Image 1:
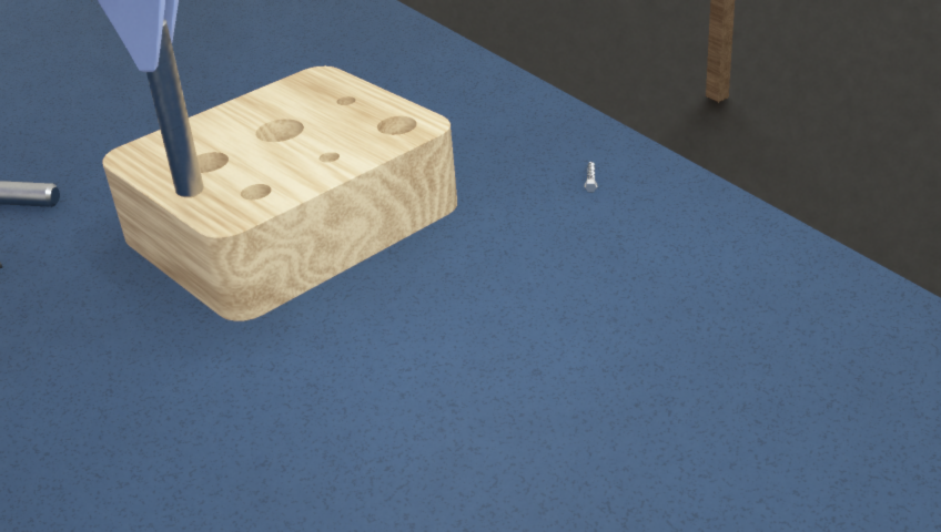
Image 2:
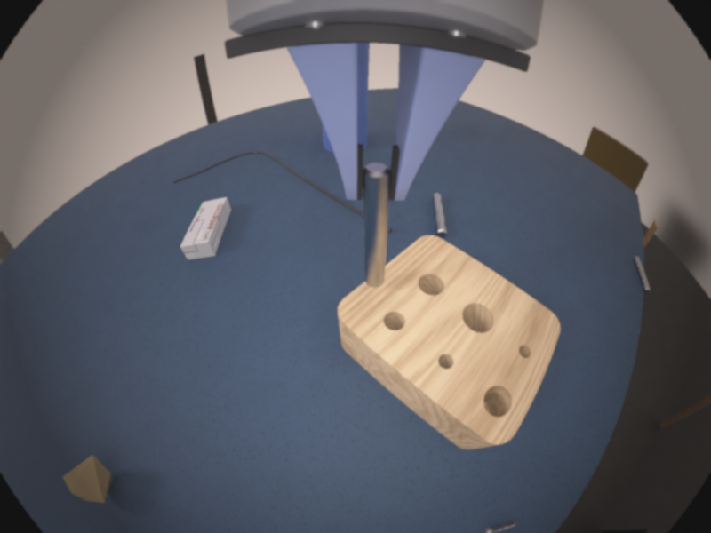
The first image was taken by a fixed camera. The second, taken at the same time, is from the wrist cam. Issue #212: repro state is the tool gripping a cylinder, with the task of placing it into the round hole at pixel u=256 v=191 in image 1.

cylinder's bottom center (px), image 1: (190, 192)
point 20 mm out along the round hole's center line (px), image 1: (245, 142)
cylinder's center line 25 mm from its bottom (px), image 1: (175, 129)
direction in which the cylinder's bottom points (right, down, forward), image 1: [0.05, 0.80, 0.60]
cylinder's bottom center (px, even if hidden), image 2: (374, 281)
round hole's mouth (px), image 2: (394, 320)
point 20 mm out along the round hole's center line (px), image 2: (399, 297)
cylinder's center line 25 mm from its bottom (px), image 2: (375, 247)
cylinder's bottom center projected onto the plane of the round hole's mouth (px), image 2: (374, 288)
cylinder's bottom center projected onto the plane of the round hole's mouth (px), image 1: (194, 208)
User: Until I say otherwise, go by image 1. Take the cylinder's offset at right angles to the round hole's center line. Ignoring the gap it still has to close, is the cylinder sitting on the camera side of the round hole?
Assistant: Yes
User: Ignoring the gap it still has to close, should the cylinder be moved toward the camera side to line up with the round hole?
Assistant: No
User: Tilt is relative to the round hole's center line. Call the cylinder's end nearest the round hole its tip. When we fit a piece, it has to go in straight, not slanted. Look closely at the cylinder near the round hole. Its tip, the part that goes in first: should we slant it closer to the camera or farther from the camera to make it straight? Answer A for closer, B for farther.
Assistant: A
